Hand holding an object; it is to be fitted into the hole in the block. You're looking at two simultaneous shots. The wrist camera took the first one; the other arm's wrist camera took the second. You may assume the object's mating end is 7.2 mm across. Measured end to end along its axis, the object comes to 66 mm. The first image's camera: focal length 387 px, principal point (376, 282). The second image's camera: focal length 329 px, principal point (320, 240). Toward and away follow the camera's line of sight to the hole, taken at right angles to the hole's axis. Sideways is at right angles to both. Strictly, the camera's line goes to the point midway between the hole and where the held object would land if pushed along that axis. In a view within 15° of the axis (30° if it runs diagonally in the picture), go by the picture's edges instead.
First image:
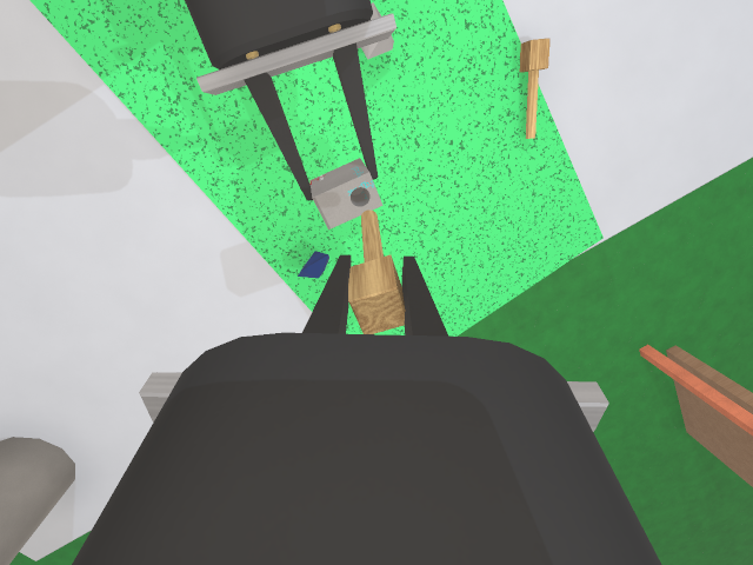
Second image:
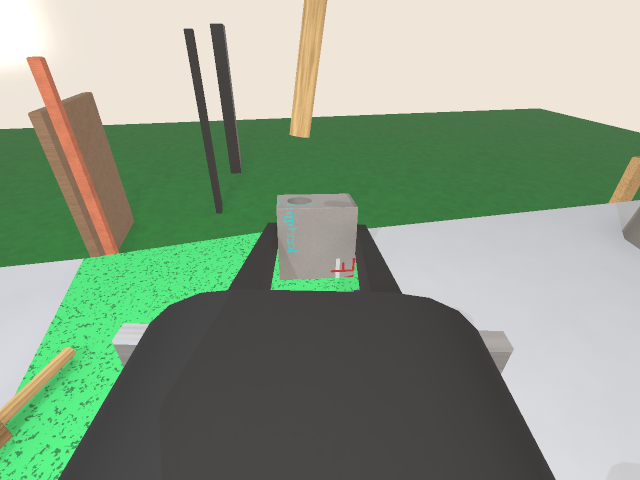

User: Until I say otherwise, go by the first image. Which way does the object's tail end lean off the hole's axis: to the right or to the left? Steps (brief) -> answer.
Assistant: Tip at (369, 217)
50 mm back along its center line: (376, 282)
If it were straight, that would be at (395, 272)
The difference has a component of 21.4 px to the left
At about 3.05 px/mm, that's 21.4 / 3.05 = 7.0 mm
Its tail end leans asin(7.0 / 50) = 8° that way, so its tip points to the right
Answer: left
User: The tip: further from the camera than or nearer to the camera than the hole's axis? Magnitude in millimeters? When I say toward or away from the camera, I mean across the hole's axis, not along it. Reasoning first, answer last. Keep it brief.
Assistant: The first image: tip at (369, 217), hole at (360, 197)
The second image: tip at (299, 135), hole at (299, 200)
Let g be the gap along the axis, d the offset away from the first image's camera, and s the offset to the right in the first image
s ≈ -0.4 mm
In the first image it looks 9.5 mm out along the axis: 0.34 g + 0.94 d = 9.5
In the second image it looks 23.2 mm out along the axis: 0.96 g + 0.29 d - 0.02 s = 23.2
Solving: g = 23.7 mm, d = 1.5 mm
Answer: further, 1.5 mm
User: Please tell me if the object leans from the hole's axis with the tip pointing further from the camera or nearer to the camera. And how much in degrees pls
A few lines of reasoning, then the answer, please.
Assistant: Tip at (369, 217)
50 mm back along its center line: (376, 282)
If it were straight, that would be at (395, 272)
The difference has a component of 1.4 px further from the camera
At about 2.59 px/mm, that's 1.4 / 2.59 = 0.5 mm
Its tail end leans asin(0.5 / 50) = 1° that way, so its tip points nearer to the camera
Answer: nearer, 1 deg
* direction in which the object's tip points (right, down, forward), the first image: [-0.06, -0.56, 0.82]
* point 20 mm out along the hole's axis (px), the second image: (298, 147)
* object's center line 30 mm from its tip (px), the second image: (310, 41)
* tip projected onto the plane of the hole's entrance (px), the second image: (300, 199)
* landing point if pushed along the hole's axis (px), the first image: (360, 200)
